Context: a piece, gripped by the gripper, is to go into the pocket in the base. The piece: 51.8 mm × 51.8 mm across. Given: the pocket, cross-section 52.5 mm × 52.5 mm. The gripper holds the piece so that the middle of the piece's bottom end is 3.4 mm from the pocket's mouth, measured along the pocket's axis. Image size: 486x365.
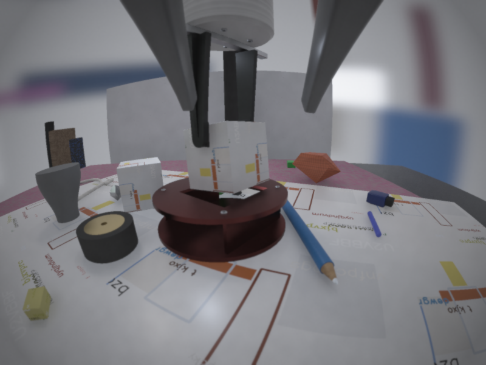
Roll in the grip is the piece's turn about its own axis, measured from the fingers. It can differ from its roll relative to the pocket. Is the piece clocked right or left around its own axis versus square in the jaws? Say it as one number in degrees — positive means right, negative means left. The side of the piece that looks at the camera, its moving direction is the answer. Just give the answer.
+0.4
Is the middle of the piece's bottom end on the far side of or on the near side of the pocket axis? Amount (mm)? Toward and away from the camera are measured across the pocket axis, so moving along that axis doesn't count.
Hard to tell from this view: probably between 3.0 mm to the far side and 15.0 mm to the far side. I'd look again from closer, or from another side.
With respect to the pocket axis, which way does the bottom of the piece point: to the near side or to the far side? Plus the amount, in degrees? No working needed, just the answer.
4.9 deg to the near side
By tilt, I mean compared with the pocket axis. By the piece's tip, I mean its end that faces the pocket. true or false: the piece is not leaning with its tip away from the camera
true
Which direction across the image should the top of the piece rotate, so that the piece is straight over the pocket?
Right
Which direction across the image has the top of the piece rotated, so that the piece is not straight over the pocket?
Left
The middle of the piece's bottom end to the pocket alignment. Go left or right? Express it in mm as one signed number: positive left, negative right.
+6.5
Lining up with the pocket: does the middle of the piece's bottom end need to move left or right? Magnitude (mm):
6.5 mm left
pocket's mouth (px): (223, 189)
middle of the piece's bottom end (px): (230, 184)
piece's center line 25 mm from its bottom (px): (227, 156)
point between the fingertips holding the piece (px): (225, 142)
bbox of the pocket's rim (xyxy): [181, 179, 264, 206]
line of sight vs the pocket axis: 72.1 deg
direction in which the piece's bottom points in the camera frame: [0.09, 0.97, 0.22]
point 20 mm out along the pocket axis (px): (222, 167)
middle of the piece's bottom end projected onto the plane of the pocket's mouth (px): (230, 187)
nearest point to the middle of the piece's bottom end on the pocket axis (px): (223, 186)
